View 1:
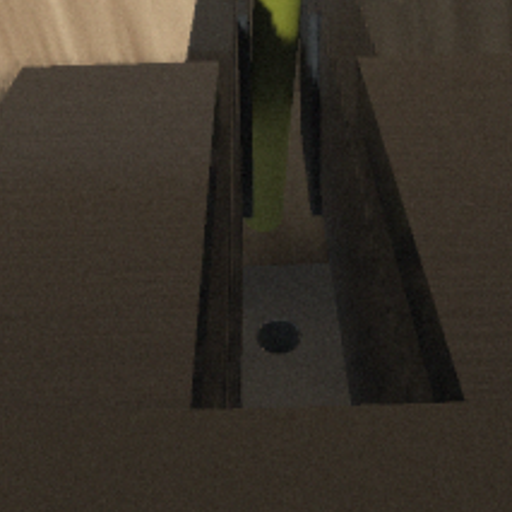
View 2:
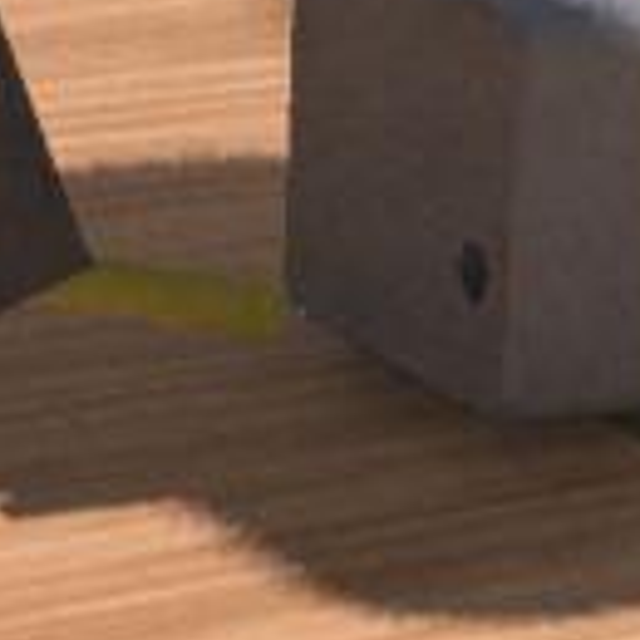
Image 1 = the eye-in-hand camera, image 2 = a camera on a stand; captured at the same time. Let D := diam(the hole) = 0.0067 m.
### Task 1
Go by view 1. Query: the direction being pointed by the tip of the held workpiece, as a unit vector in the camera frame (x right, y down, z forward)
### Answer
[-0.03, 0.61, 0.79]
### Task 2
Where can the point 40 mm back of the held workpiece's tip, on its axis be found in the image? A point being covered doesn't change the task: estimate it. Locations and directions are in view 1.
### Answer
(275,32)
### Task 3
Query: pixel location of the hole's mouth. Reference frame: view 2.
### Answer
(471,271)
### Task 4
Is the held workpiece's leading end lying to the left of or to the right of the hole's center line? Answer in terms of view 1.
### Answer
Left
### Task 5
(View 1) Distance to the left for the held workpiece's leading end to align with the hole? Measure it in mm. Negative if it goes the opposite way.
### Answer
-2
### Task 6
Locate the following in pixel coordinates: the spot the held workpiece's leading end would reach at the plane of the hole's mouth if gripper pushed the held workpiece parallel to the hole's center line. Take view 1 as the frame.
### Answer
(266,328)
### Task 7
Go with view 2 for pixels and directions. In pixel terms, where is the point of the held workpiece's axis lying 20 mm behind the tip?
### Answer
(97,284)
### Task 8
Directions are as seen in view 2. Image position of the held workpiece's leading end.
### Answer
(271,311)
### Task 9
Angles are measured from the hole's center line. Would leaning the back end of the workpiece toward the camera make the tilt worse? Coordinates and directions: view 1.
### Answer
Yes
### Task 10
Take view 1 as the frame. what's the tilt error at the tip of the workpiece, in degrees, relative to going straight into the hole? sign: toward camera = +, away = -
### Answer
-13°
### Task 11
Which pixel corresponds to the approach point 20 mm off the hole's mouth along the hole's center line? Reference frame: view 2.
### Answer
(304,287)
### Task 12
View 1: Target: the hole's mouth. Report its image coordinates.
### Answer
(278,336)
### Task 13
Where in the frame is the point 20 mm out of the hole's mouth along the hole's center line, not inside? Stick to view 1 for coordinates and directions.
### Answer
(277,246)
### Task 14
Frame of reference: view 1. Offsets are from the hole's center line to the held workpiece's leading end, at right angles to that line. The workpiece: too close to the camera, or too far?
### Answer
Too far
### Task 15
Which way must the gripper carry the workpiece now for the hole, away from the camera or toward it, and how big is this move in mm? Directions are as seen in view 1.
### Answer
Toward the camera, 2 mm.
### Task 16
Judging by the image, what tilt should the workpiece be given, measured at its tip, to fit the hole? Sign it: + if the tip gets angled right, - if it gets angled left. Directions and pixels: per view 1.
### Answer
3°
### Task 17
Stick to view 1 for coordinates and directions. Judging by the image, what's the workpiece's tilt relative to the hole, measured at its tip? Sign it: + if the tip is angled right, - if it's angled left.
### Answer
-3°
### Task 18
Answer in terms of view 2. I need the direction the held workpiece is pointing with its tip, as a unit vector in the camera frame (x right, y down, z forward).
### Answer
[0.87, 0.13, 0.48]
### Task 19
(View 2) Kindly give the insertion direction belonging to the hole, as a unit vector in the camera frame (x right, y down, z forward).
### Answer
[0.87, -0.10, 0.47]
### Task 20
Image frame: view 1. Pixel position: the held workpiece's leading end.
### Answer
(263,215)
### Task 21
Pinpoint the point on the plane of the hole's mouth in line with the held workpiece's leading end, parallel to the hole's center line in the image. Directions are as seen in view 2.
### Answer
(479,291)
